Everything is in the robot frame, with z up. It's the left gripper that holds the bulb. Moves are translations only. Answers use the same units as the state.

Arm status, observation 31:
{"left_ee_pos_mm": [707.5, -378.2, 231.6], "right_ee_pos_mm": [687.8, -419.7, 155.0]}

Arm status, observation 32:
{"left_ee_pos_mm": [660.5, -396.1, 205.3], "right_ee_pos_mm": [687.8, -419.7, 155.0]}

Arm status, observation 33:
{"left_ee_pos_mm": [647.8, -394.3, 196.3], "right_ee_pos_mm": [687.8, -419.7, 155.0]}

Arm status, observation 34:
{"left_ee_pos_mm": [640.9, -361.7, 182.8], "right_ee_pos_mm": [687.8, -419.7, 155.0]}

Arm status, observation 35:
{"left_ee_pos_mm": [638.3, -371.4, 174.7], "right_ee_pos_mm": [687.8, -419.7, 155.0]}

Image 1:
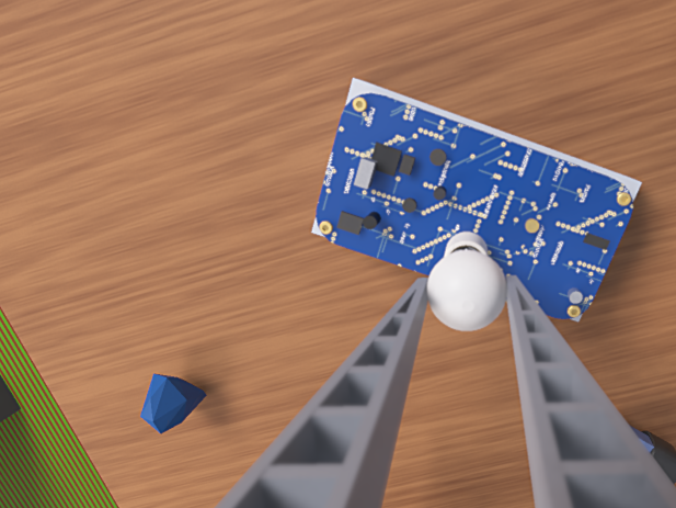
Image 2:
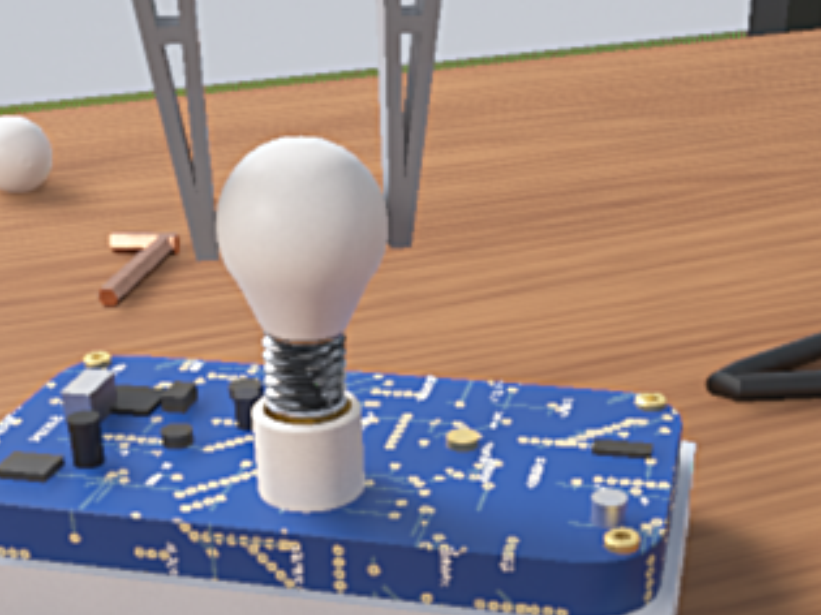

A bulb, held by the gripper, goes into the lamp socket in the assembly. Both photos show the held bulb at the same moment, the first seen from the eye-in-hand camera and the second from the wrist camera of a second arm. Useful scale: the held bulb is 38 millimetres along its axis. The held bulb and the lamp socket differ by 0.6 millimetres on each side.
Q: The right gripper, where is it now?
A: [687.8, -419.7, 155.0]
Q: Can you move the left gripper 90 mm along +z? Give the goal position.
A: [638.3, -371.4, 264.7]
